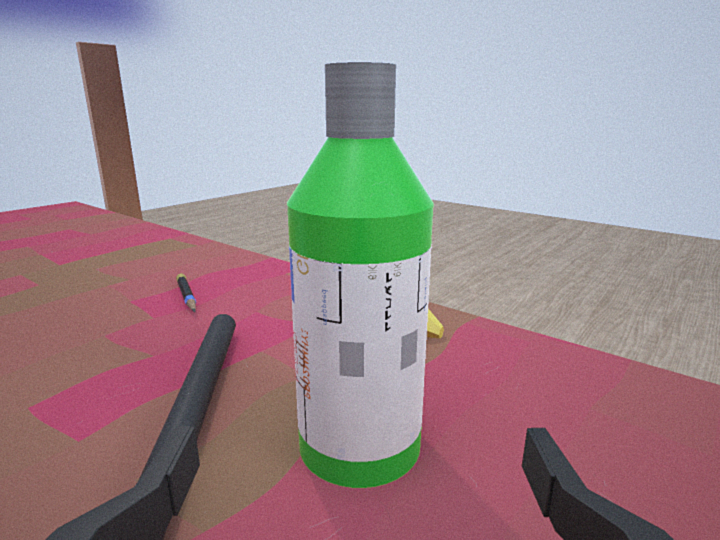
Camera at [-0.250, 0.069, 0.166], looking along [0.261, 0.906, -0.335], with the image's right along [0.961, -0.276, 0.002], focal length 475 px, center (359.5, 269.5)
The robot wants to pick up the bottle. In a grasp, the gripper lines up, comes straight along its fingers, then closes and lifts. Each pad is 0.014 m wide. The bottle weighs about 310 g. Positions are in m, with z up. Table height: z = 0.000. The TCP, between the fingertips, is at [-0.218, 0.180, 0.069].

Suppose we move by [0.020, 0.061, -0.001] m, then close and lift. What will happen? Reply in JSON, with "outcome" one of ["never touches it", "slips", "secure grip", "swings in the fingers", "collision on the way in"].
{"outcome": "slips"}

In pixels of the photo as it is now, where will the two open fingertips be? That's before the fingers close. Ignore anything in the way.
[251, 345] and [480, 346]

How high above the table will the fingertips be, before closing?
0.068 m

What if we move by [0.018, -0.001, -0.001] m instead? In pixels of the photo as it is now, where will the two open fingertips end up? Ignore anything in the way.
[259, 440] and [575, 441]

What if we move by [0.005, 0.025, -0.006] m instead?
[216, 409] and [491, 410]
